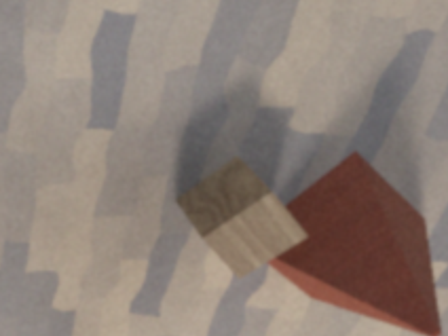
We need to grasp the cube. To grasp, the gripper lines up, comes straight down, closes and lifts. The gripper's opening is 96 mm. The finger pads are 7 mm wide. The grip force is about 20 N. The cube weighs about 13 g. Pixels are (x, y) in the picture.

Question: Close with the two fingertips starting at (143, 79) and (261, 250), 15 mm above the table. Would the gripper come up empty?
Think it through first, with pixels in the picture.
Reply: Way in: clear.
The fingers overlap it by 13 mm from their tips.
Width at the pads: 27 mm
Once gripped, the pads press on it head-on.
Weight: about 13 g
Center of mass: (238, 217), 0 mm horizontally from the middle of where it's gripped
The pads can hold that.
Answer: No
